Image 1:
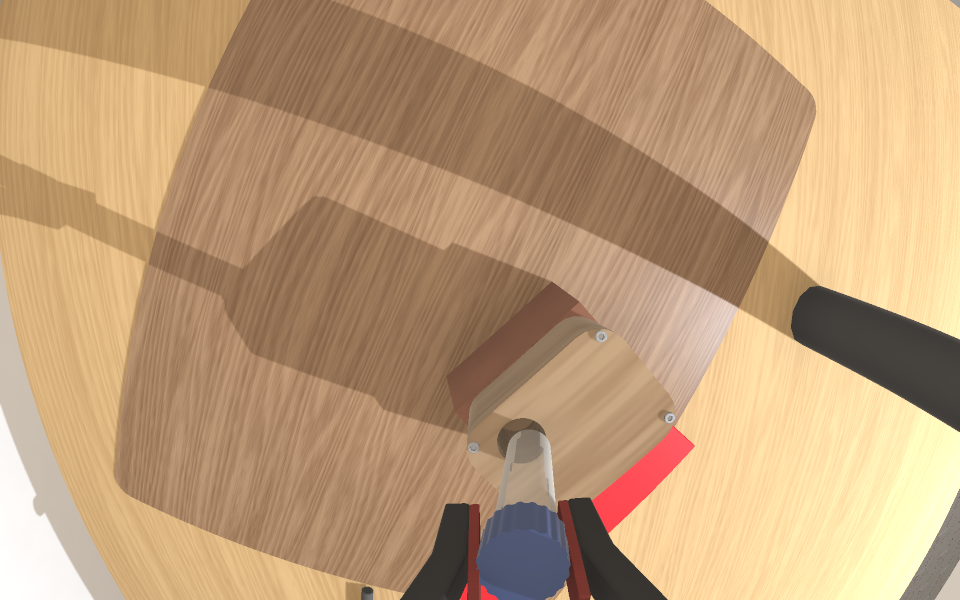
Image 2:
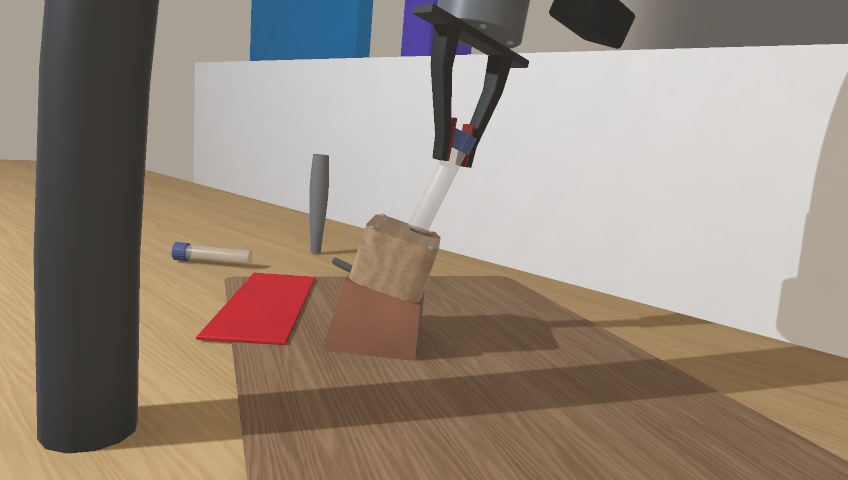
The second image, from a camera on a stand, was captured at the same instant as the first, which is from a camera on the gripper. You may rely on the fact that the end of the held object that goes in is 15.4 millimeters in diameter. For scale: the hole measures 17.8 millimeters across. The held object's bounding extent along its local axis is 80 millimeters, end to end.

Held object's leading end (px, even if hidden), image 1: (529, 449)
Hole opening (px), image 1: (521, 441)
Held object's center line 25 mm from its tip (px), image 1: (527, 474)
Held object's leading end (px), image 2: (416, 229)
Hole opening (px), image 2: (420, 232)
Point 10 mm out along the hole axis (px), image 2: (425, 220)
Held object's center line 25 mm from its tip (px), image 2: (431, 199)
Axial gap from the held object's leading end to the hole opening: 1.0 mm
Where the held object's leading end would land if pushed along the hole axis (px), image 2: (416, 230)
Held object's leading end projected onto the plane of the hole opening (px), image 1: (528, 447)
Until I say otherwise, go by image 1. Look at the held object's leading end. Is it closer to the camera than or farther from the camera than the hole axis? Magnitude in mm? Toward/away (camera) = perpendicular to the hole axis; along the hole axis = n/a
3.2 mm farther
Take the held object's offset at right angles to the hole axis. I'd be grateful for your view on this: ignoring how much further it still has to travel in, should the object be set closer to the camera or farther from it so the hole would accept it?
closer
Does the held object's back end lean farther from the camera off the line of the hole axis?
No
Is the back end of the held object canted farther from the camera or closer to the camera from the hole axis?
Closer
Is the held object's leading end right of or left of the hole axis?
Right
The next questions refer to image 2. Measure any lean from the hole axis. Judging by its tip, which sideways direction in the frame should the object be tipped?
Right
